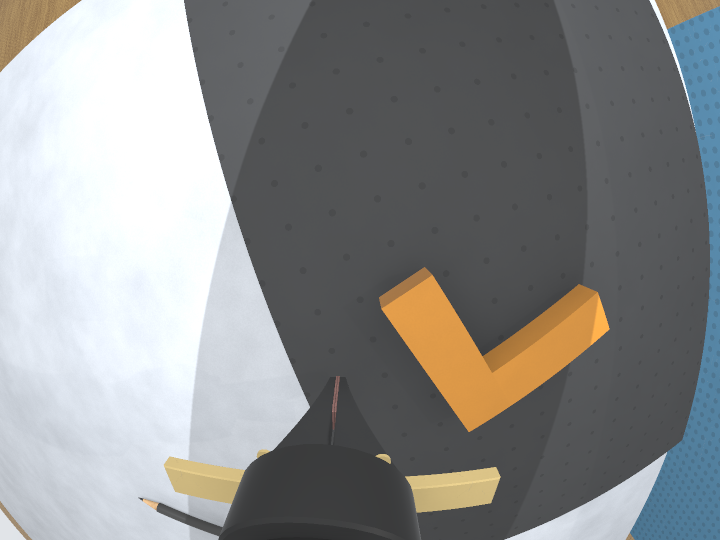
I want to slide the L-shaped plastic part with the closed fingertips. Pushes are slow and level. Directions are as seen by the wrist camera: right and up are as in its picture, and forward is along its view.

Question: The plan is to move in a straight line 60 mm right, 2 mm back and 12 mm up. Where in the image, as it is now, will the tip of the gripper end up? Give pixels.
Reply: [455, 361]

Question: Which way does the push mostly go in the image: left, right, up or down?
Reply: right

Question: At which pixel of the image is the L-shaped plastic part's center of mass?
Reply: [497, 351]

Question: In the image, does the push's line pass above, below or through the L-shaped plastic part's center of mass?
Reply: Through it

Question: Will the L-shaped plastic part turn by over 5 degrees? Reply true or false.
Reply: false

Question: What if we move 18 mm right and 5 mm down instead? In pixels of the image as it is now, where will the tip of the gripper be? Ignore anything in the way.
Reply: [374, 394]

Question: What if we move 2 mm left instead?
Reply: [334, 384]
